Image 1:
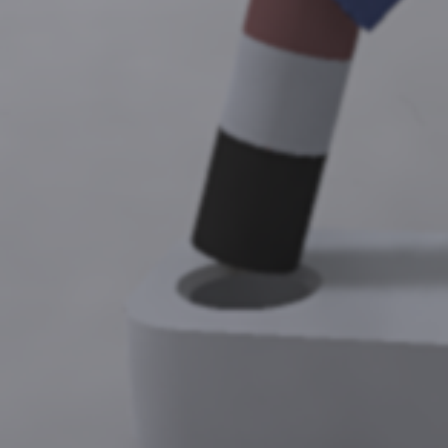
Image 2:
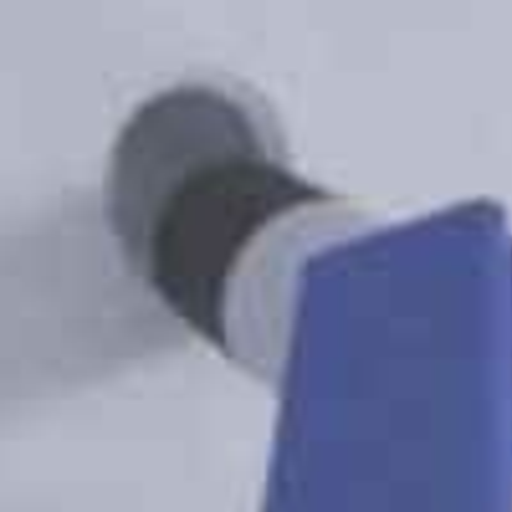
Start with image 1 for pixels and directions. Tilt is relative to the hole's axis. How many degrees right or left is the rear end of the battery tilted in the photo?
16.3° right.

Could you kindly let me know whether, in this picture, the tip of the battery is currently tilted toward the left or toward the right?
The tip is tilted toward the left.

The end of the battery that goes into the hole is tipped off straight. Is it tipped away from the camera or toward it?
toward

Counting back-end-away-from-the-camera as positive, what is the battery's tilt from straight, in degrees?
2.9 degrees

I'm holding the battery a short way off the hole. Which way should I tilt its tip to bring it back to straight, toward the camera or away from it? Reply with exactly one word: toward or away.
away

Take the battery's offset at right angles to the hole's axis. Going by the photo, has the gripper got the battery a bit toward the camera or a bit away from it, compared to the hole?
A bit away from the camera, 7 mm.

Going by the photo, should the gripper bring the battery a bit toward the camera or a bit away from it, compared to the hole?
A bit toward the camera, 7 mm.

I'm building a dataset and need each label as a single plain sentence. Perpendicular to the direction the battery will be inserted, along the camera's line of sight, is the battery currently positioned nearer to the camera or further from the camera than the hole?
It is positioned further from the camera.
